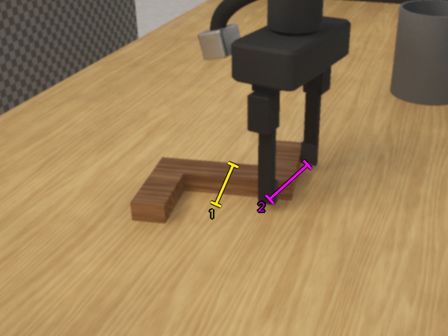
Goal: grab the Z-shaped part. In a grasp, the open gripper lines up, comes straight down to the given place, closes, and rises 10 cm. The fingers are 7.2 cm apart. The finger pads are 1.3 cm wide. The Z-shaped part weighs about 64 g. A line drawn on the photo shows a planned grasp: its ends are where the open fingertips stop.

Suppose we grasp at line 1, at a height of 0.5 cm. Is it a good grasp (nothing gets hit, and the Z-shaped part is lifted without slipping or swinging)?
Yes.
